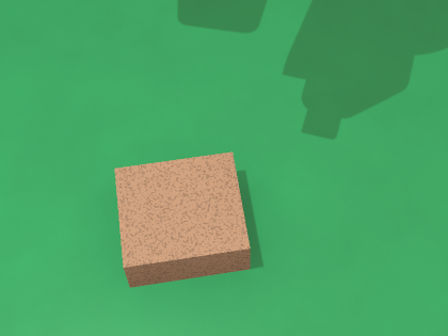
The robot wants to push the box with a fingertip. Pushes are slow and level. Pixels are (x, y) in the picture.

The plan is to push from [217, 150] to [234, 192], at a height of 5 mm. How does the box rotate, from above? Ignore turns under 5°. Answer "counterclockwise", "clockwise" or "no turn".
clockwise

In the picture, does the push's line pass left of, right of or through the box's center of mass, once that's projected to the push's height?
Right of it
